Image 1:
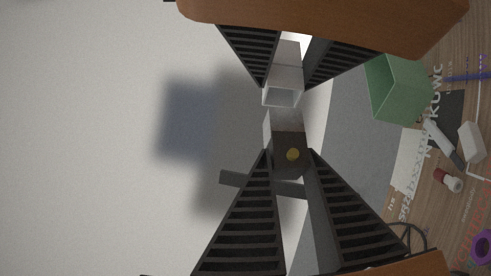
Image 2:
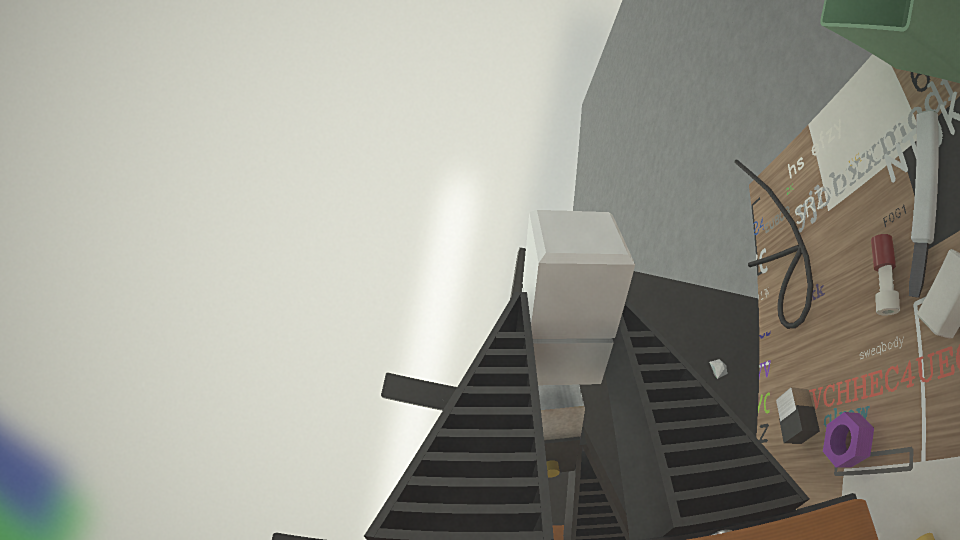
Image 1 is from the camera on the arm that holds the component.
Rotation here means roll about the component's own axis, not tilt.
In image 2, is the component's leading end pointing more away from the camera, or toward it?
toward

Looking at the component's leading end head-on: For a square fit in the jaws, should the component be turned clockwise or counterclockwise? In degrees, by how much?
clockwise, 5°
